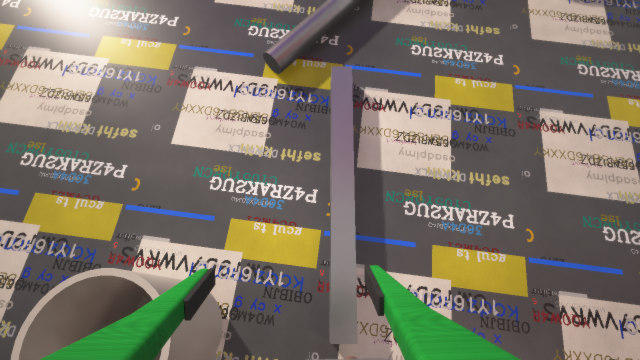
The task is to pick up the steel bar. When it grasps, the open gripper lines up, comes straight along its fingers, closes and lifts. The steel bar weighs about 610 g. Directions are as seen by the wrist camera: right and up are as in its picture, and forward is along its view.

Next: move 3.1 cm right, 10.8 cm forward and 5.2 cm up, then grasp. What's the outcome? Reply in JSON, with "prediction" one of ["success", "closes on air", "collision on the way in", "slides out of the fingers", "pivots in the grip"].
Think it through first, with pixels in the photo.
Open fingertips: (299, 168) and (386, 167)
Their height above the table: 2.7 cm
Way in: clear.
Between the pads: nothing. They close 0.6 cm short of it.
Answer: {"prediction": "closes on air"}
